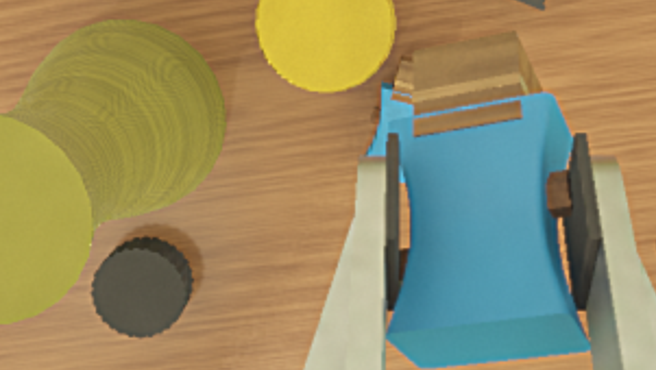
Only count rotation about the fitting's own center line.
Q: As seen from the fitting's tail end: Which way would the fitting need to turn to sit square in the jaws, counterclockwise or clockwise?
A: clockwise
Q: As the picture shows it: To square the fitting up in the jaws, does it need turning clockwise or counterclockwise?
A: clockwise
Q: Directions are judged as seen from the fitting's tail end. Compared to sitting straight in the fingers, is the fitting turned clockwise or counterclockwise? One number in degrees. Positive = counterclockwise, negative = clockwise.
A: 20
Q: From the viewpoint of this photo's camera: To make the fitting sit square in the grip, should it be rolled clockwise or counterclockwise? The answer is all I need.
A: clockwise
